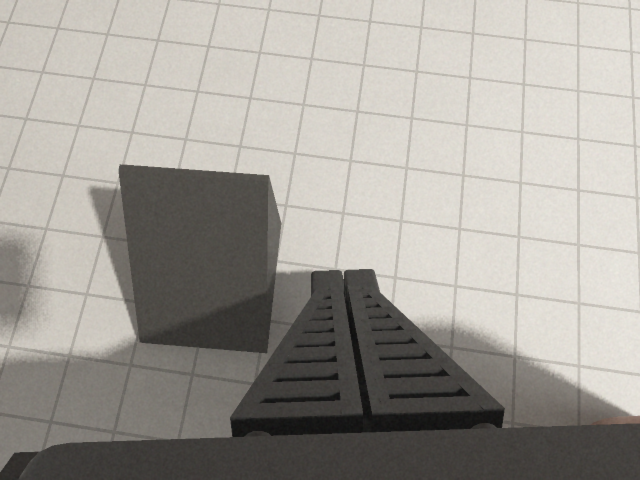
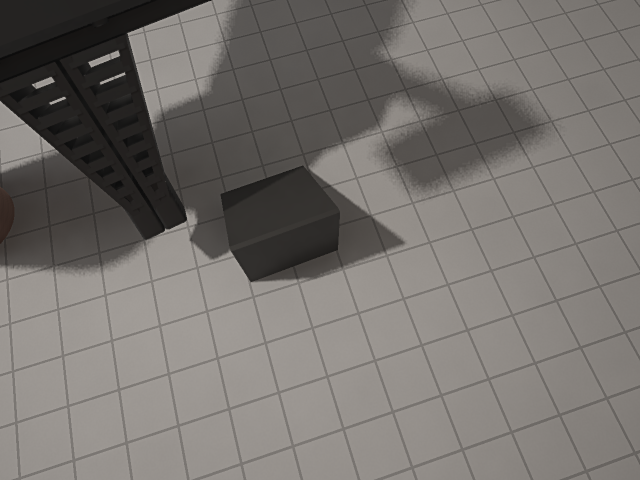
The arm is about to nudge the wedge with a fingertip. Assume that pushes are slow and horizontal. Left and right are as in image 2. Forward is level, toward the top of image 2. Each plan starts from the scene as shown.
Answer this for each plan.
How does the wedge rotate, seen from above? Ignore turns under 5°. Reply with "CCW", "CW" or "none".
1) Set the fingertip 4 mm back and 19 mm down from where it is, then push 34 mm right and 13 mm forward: CW
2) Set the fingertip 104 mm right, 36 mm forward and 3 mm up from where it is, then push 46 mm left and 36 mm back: CW
